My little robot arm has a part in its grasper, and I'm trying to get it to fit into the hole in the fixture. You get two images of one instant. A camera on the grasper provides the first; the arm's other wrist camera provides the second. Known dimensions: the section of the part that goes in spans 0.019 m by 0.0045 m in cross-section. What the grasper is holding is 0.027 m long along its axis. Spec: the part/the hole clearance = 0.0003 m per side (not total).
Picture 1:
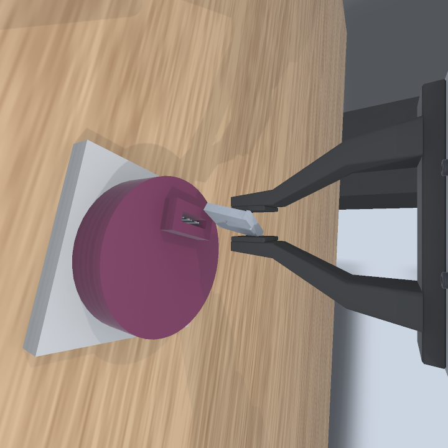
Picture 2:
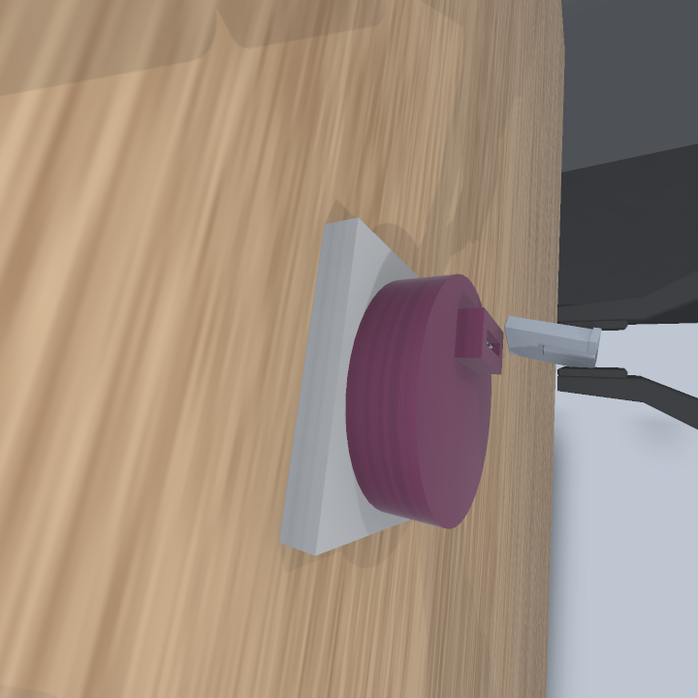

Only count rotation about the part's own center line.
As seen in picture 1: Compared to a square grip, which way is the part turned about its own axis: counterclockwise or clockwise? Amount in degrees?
30° clockwise
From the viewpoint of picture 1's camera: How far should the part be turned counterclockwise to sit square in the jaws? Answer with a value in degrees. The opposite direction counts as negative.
30
